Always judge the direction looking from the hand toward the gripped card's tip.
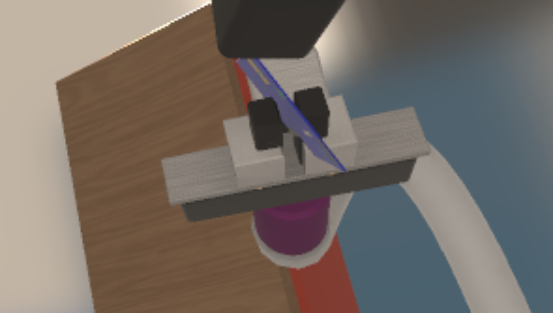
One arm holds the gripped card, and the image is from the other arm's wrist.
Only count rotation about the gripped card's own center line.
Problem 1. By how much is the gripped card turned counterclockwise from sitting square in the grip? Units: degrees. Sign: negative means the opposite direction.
-24
